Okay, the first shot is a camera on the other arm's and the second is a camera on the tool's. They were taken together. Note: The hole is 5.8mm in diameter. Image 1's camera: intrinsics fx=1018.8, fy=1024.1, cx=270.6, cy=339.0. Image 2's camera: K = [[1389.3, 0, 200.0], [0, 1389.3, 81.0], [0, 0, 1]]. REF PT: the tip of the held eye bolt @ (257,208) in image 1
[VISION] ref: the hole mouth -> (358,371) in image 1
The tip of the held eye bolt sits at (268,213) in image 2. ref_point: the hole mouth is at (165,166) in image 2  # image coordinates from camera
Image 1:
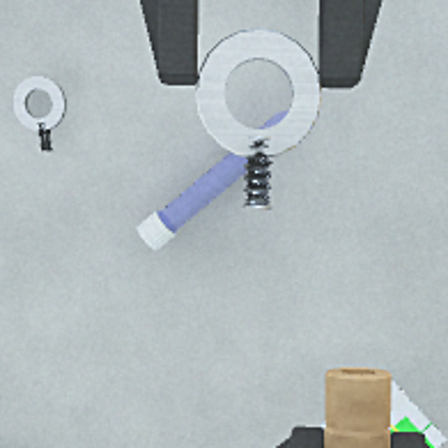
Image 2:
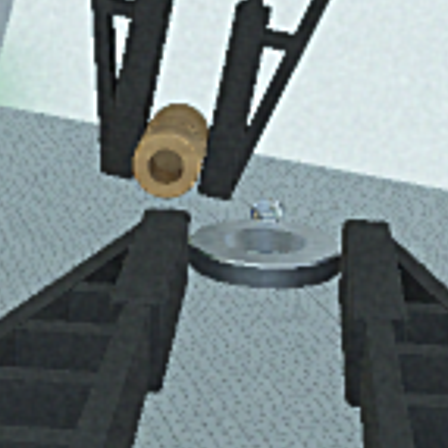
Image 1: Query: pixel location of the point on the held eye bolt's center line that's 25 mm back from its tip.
(259,44)
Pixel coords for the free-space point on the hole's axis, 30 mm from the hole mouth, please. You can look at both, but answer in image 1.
(363,185)
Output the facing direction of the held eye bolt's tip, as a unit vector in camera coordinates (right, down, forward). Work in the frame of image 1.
[-0.01, 0.99, 0.14]
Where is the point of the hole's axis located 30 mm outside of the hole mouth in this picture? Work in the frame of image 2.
(144,222)
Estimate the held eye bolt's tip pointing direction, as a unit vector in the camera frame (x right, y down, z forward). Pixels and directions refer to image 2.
[0.07, -0.19, 0.98]
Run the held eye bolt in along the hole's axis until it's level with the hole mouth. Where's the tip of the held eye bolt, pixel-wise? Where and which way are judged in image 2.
(272,166)
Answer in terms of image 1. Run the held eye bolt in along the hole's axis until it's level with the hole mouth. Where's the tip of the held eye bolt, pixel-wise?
(255,372)
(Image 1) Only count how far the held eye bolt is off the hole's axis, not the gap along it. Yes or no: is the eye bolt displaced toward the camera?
Yes
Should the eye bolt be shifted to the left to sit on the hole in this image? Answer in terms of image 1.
No
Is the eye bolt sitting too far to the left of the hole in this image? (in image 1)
Yes
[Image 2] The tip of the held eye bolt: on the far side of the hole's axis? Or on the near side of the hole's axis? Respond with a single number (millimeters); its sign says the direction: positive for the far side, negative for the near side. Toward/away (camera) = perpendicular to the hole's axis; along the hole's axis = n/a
-4.2
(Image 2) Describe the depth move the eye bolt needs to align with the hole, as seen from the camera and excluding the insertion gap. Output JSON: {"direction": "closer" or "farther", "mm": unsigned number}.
{"direction": "farther", "mm": 4.2}
